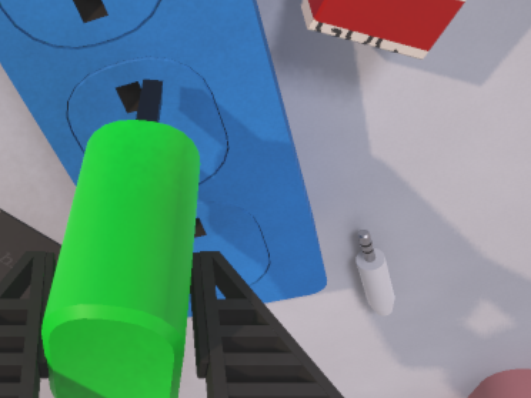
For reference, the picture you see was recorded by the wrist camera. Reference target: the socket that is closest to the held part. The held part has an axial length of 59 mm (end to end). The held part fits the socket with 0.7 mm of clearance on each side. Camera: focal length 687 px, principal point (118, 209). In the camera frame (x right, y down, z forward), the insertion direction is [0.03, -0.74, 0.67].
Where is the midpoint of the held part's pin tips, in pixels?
(150, 131)
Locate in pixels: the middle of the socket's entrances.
(149, 133)
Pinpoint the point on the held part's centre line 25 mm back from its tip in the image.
(137, 217)
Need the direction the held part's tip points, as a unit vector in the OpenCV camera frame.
[0.14, -0.74, 0.66]
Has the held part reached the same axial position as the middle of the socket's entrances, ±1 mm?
No
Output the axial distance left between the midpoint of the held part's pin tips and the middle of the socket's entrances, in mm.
6.3
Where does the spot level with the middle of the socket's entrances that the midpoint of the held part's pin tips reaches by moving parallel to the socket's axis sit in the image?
(150, 112)
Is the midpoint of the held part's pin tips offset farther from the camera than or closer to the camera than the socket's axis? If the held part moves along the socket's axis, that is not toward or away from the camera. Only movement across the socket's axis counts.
Closer
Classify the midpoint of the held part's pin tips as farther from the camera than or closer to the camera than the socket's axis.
Closer
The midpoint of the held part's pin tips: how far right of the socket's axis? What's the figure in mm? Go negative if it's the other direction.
0.4
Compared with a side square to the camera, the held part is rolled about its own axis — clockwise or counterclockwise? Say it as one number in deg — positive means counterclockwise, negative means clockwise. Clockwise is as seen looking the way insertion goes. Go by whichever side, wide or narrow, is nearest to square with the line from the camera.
5
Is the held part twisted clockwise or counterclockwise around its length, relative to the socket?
Clockwise
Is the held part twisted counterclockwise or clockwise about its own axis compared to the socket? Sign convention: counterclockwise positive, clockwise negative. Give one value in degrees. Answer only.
-21
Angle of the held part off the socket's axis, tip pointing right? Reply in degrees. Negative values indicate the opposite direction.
6
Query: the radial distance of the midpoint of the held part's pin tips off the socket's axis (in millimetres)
6.2
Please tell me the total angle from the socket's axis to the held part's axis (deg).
6
